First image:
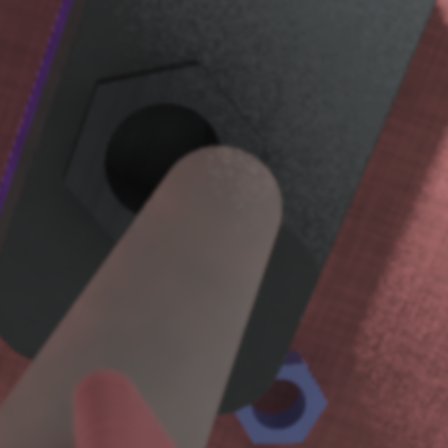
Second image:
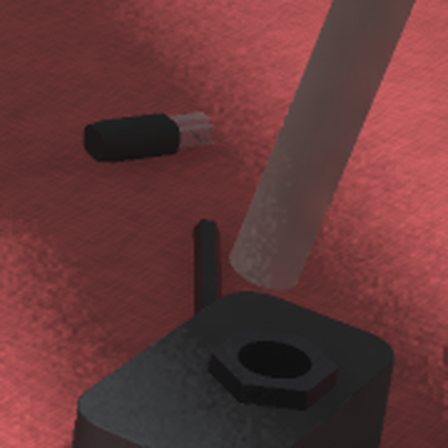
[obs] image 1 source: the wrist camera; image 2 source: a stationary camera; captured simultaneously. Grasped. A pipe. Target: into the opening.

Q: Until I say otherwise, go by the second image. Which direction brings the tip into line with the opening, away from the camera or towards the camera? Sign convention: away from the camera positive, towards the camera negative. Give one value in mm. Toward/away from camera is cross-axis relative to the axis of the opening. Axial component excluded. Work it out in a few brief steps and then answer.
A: The second image: tip at (263, 268), opening at (274, 359)
The first image: tip at (219, 208), opening at (163, 162)
Let g be the gap along the axis, d the offset away from the second image's camera, and s the offset to the right in the second image
s ≈ -6.0 mm
In the second image it looks 21.6 mm out along the axis: 0.88 g + 0.48 d = 21.6
In the first image it looks 9.0 mm out along the axis: 0.22 g + 0.94 d - 0.26 s = 9.0
Solving: g = 23.2 mm, d = 2.5 mm
Answer: -2.5
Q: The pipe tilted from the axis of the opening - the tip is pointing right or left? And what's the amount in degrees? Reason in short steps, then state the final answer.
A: Tip at (263, 268)
50 mm back along its center line: (334, 96)
If it were straight, that would be at (290, 82)
The difference has a component of 45.1 px right
At about 4.23 px/mm, that's 45.1 / 4.23 = 10.7 mm
Its tail end leans asin(10.7 / 50) = 12° that way, so its tip points left
Answer: Left, 12°
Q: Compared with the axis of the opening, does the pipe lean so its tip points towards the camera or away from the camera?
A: Away
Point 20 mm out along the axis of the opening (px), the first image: (174, 191)
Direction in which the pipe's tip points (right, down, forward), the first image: [0.22, -0.34, 0.91]
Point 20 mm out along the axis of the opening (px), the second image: (285, 288)
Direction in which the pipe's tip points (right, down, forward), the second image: [-0.31, 0.85, 0.43]
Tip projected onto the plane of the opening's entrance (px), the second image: (251, 351)
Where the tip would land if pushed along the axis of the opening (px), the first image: (203, 173)
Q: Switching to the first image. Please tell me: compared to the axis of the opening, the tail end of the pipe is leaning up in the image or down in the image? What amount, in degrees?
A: Up, 1°
